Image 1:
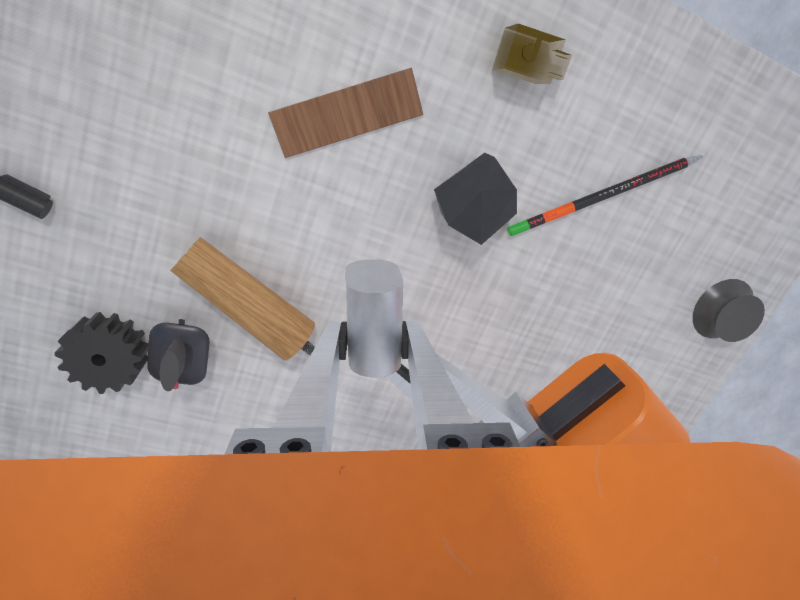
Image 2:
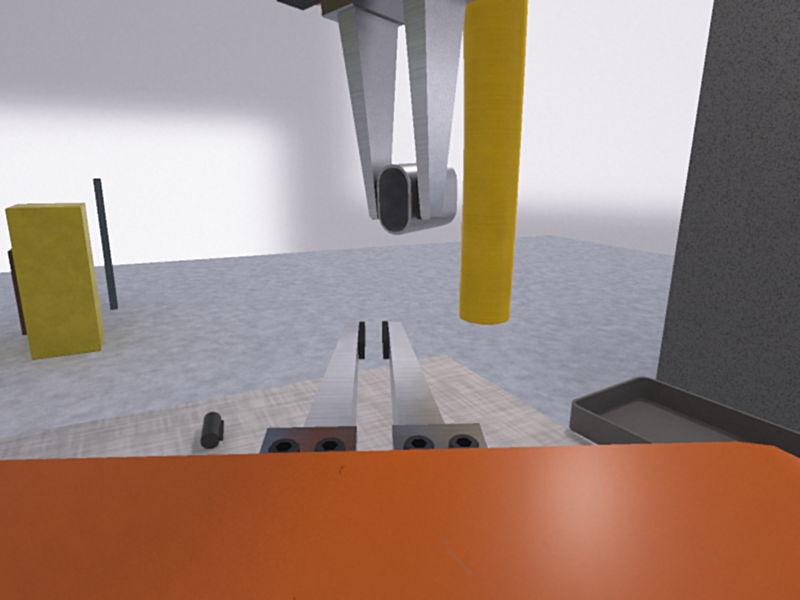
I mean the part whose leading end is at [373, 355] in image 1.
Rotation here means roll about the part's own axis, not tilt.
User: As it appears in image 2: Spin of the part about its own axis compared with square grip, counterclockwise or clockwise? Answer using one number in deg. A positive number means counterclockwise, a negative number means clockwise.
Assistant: -5
